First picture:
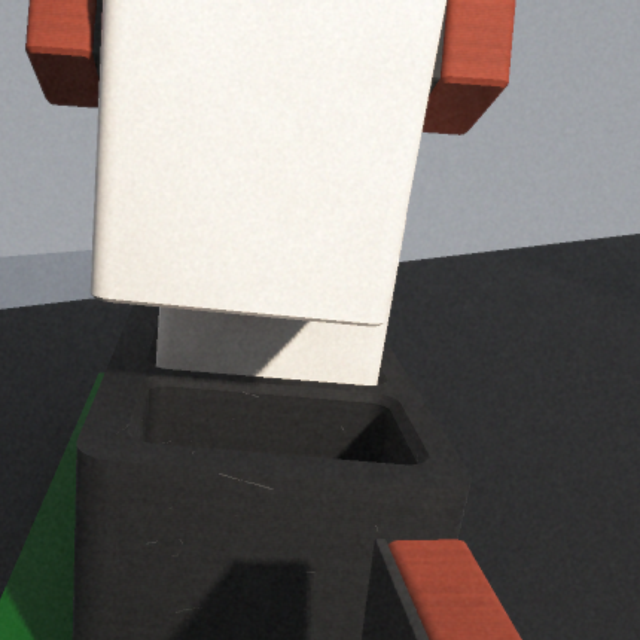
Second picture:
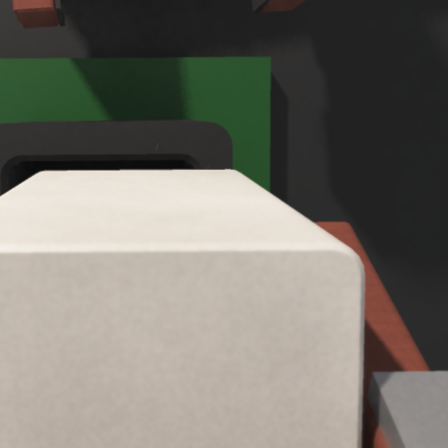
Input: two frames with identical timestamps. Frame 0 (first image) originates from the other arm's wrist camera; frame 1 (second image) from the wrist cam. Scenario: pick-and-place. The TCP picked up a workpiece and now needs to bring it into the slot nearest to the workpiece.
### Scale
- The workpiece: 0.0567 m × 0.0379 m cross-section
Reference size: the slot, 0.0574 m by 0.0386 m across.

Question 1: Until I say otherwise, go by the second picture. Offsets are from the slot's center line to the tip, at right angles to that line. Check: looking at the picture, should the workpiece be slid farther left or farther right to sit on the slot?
Farther left
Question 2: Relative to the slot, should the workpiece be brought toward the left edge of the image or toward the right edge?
It should be brought toward the left edge.
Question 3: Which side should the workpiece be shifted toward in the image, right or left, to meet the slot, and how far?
Left, 10.8 mm
